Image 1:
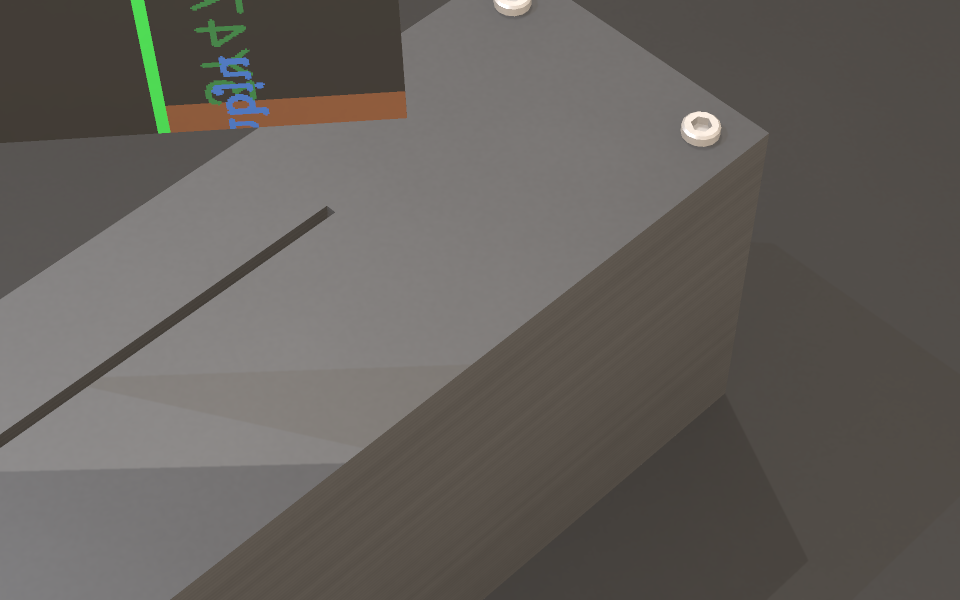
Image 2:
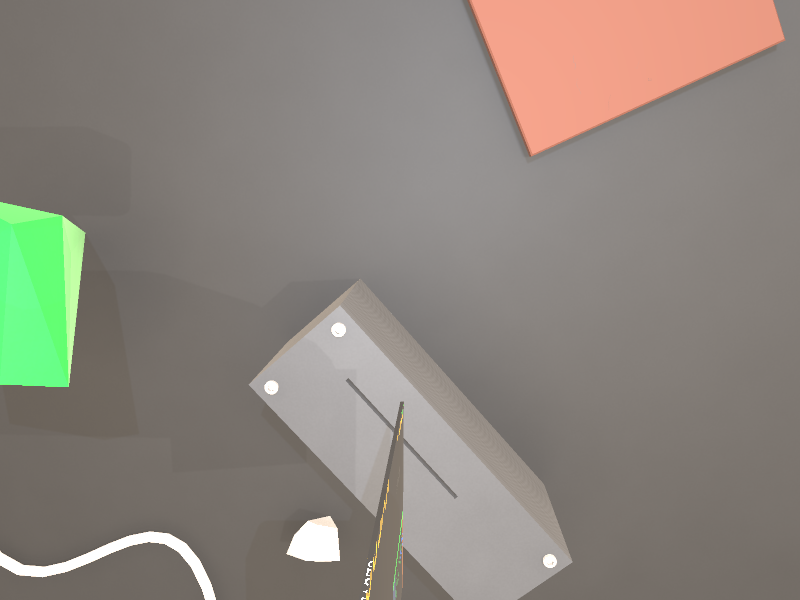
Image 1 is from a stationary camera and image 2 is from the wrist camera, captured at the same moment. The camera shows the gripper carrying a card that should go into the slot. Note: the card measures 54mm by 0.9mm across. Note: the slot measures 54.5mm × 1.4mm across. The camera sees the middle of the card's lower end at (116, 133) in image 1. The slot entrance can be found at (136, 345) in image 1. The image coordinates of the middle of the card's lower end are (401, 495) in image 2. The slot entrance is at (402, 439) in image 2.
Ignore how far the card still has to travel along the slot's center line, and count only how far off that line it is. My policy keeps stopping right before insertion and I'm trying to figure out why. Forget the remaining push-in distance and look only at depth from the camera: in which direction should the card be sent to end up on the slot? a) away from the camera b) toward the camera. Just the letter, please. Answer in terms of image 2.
b
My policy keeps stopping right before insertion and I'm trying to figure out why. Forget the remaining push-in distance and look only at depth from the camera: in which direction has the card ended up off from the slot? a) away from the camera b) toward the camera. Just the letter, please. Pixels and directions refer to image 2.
a
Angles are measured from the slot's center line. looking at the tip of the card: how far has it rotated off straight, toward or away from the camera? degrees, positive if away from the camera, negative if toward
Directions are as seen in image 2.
+2°
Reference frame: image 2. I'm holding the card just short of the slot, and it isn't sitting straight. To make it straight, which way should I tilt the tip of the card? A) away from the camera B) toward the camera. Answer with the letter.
B
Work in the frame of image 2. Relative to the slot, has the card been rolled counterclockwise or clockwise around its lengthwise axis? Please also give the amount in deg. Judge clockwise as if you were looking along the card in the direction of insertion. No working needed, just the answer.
clockwise, 41 degrees
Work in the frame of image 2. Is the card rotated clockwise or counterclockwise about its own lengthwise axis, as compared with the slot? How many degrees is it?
clockwise, 41 degrees
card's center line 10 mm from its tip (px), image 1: (98, 57)
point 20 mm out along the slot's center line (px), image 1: (112, 216)
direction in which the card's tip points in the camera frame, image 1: [0.02, 0.62, 0.78]
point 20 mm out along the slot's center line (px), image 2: (398, 471)
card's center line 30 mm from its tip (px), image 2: (391, 566)
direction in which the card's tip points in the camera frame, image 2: [0.08, -0.17, 0.98]
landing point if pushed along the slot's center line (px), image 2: (406, 443)
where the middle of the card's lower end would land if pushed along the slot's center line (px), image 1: (150, 335)
